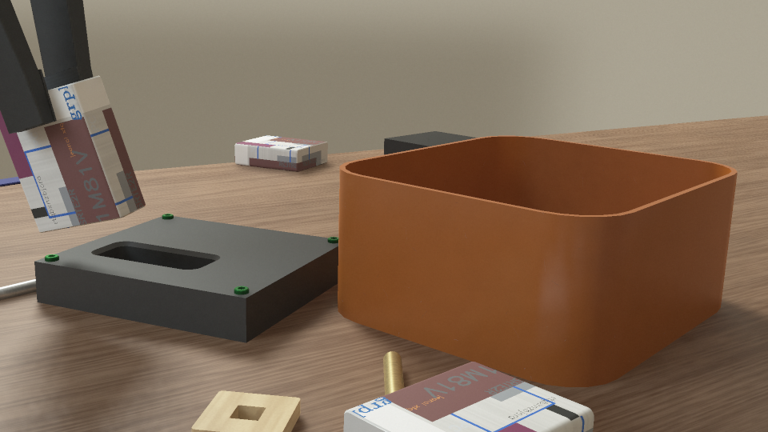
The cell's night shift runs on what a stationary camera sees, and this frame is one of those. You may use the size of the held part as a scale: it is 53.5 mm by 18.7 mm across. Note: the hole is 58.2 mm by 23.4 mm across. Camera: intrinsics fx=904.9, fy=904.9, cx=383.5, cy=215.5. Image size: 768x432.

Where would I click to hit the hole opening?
(155, 254)
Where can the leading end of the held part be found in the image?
(92, 219)
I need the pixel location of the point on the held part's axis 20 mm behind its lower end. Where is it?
(77, 178)
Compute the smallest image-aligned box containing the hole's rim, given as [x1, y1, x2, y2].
[91, 241, 220, 269]
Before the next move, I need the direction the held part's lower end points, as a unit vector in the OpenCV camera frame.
[0.27, 0.94, 0.23]
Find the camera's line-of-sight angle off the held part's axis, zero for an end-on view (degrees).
82
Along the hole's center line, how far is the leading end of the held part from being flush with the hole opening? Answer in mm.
21 mm
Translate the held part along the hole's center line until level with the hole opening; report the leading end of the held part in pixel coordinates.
(94, 264)
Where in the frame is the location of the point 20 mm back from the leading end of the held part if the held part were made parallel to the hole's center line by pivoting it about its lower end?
(90, 177)
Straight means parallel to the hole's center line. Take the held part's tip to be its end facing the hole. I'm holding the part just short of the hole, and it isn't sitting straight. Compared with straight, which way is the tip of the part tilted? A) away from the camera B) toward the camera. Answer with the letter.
B
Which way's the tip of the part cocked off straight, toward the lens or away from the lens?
Toward
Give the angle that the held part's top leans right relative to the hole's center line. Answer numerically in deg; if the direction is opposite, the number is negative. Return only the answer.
-16
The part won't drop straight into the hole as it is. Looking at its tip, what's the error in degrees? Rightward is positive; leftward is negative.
+16°
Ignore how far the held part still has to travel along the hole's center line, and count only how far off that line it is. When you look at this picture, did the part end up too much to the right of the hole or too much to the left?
left
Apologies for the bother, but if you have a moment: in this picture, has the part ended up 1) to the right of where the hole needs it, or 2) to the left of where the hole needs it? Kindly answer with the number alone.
2
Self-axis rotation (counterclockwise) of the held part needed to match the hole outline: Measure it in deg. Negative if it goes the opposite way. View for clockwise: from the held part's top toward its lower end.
3
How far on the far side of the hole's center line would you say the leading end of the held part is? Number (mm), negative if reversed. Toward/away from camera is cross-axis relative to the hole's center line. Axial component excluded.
-10
